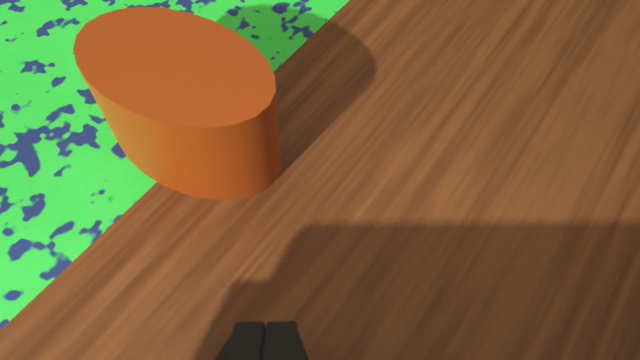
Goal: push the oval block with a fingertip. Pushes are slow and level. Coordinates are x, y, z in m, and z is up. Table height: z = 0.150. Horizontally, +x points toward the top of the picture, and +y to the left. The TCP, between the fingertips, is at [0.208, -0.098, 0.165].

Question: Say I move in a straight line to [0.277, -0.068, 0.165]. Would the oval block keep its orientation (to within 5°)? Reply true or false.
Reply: true

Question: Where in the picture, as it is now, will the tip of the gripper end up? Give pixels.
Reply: [183, 118]

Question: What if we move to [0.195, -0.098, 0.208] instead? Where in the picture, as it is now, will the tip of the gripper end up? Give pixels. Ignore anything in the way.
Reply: [244, 346]

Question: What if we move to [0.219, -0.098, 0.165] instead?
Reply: [268, 293]
